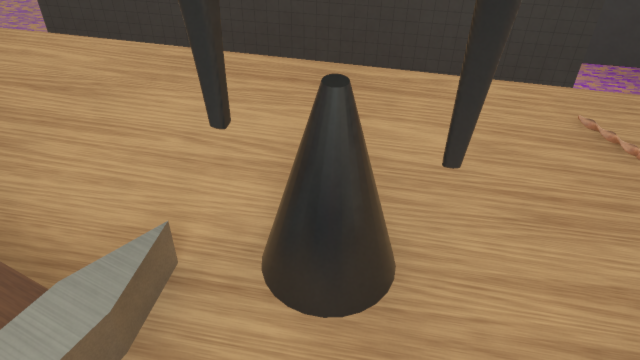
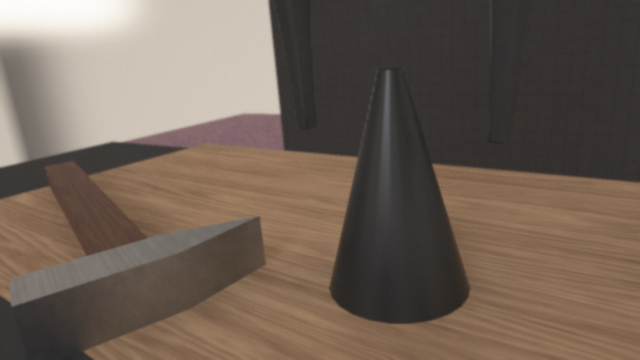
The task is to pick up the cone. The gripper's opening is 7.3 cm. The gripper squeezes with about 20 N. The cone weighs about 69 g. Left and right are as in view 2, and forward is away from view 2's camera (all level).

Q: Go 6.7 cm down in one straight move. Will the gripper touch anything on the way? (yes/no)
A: yes
